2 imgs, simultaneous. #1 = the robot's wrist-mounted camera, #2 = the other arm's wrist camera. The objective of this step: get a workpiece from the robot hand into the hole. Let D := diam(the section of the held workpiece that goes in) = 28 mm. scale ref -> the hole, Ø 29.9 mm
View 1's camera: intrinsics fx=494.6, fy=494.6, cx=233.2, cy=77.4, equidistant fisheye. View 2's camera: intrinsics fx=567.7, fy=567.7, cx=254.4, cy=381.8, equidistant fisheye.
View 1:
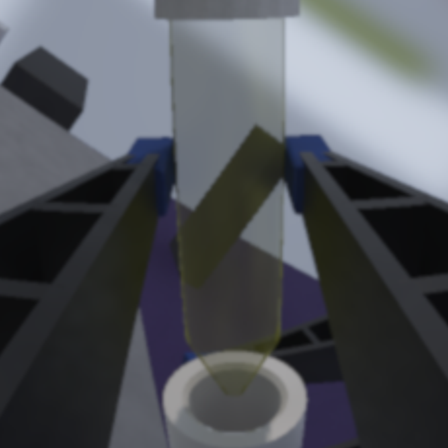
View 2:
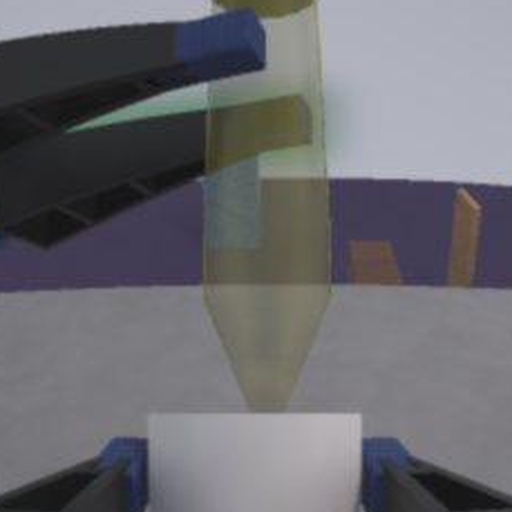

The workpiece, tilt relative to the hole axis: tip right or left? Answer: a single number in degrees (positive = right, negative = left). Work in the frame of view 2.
0.0
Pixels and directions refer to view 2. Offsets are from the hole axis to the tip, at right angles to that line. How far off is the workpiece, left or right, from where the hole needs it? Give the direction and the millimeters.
3 mm right
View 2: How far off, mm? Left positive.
-3 mm
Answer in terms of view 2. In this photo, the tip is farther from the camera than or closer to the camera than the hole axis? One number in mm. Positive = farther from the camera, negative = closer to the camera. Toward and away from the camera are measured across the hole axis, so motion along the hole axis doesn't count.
-1
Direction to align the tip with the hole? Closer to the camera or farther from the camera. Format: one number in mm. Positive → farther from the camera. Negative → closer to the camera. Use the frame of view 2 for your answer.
1
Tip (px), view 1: (233, 389)
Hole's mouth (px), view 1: (234, 395)
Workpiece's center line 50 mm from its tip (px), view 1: (231, 262)
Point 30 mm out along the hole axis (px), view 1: (233, 325)
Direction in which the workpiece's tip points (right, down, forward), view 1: [0.01, 0.99, 0.16]
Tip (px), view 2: (267, 413)
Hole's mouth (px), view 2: (254, 414)
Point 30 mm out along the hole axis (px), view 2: (254, 277)
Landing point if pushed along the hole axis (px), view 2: (267, 414)
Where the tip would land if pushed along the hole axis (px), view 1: (233, 389)
